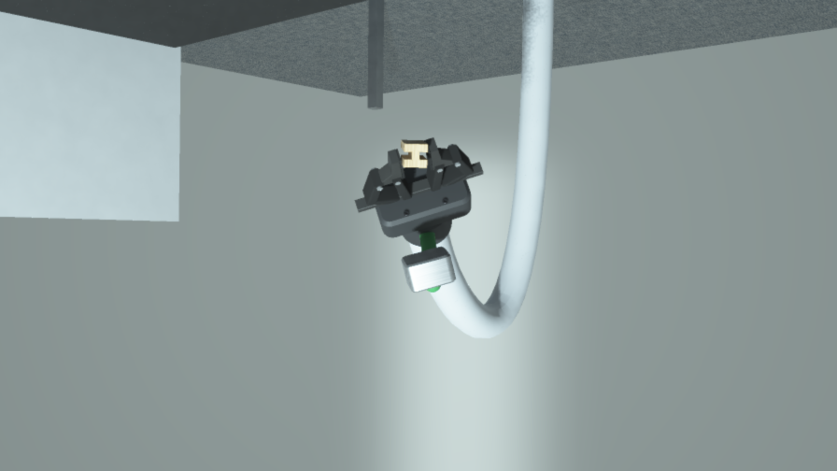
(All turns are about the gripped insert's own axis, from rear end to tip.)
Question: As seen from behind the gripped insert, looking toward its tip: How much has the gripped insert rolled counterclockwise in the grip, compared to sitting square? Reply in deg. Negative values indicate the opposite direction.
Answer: +18
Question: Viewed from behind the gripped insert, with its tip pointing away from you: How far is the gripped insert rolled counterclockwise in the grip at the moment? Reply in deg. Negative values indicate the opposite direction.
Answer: +18
